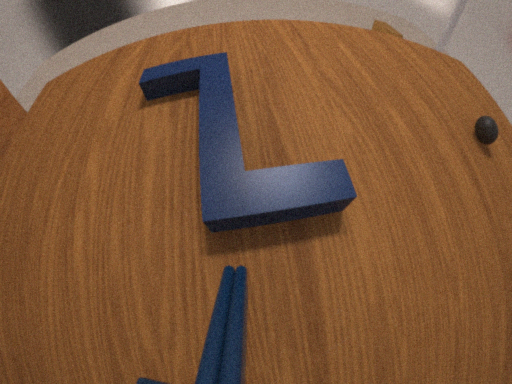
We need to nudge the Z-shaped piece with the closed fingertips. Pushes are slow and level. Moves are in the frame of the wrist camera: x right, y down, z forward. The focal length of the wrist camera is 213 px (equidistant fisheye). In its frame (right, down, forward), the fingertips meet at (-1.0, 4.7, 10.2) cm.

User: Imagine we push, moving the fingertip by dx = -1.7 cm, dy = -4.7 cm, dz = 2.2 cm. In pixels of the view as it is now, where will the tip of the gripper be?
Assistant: (210, 191)

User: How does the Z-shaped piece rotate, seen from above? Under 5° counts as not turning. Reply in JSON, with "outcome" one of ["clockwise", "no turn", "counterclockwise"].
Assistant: {"outcome": "no turn"}

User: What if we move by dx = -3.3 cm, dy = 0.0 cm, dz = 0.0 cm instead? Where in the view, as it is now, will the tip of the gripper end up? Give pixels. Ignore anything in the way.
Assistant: (175, 279)

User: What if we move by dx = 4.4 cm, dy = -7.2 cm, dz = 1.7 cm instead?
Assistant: (314, 149)

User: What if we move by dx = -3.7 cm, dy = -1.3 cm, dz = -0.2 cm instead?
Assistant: (165, 257)
